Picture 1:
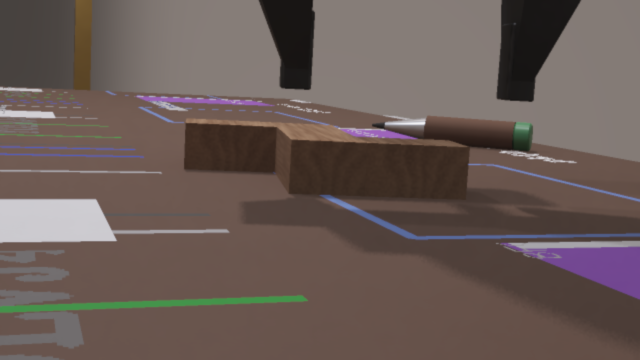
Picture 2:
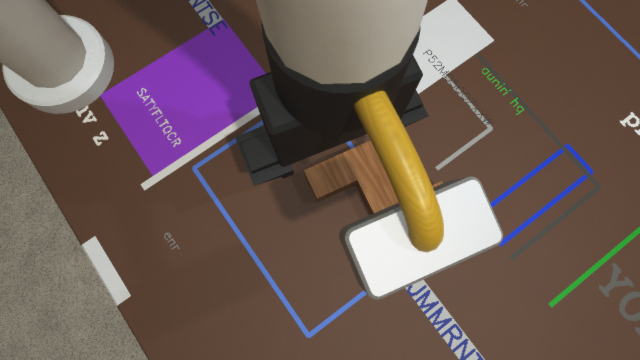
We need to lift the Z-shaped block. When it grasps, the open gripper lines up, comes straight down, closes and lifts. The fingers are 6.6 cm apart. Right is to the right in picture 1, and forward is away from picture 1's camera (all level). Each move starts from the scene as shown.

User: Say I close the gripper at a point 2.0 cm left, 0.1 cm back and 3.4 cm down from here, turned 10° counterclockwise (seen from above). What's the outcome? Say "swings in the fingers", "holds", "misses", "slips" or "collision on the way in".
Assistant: collision on the way in

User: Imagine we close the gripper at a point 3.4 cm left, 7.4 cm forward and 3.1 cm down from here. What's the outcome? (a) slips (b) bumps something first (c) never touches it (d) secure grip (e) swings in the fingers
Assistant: b
